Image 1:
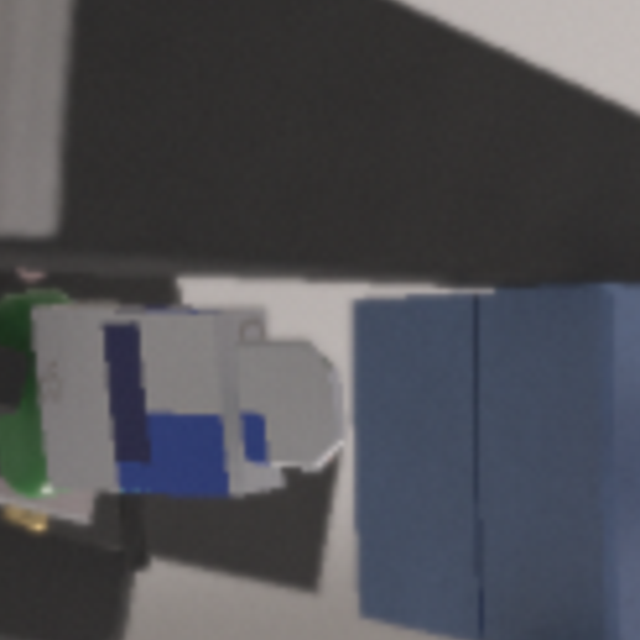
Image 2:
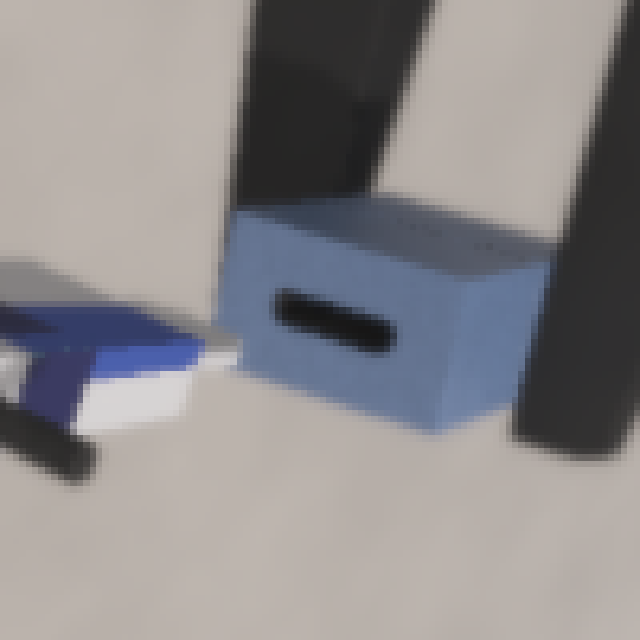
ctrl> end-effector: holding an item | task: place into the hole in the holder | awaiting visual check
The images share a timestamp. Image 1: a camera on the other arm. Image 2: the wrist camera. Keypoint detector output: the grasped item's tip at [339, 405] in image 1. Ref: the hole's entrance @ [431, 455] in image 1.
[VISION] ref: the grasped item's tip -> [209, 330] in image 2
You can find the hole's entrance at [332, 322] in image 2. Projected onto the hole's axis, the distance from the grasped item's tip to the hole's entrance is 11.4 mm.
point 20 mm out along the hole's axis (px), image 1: [281, 442]
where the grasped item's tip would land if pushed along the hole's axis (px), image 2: [298, 311]
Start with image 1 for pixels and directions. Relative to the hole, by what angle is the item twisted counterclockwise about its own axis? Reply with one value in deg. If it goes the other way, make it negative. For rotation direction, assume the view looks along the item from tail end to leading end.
-6
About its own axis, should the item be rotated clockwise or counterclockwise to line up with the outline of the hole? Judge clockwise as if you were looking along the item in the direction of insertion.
counterclockwise
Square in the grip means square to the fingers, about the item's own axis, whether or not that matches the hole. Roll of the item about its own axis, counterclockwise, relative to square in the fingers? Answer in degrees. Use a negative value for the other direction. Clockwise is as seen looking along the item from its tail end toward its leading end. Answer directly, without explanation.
-21
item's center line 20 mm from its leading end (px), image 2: [22, 341]
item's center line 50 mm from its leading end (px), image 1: [38, 393]
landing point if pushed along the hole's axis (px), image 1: [430, 408]
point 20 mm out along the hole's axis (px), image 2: [171, 360]
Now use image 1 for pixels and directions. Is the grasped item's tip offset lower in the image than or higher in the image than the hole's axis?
higher
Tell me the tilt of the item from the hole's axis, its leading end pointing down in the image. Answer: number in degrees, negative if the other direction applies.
0
